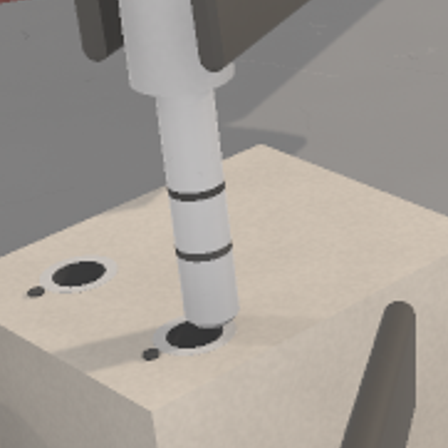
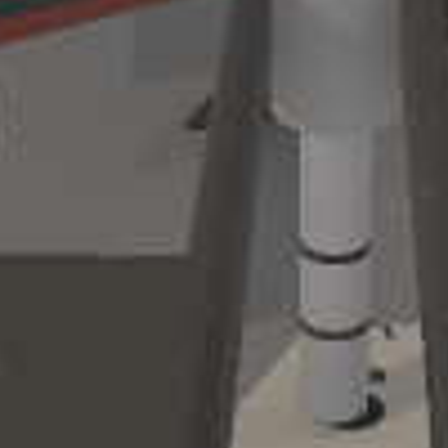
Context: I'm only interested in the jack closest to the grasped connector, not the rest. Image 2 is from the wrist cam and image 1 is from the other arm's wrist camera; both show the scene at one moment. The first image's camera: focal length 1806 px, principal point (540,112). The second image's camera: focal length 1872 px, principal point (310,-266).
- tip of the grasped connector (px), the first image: (213,318)
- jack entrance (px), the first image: (194,333)
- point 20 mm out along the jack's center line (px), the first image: (171,177)
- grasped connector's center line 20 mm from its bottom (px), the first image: (192,160)
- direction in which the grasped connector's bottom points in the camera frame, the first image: [0.04, 0.92, 0.38]
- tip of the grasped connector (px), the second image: (333,410)
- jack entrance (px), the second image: (350,410)
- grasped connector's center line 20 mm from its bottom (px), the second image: (334,211)
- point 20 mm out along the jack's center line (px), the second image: (352,211)
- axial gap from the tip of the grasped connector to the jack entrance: 1.2 mm
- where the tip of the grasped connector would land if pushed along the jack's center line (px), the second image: (333,421)
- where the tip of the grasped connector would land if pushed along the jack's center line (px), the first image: (214,327)
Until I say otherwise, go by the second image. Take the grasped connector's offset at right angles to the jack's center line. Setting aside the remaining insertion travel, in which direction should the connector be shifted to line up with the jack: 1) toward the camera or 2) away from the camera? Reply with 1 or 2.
2
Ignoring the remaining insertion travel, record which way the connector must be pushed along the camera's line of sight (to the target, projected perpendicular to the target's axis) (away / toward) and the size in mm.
Away, 1.9 mm
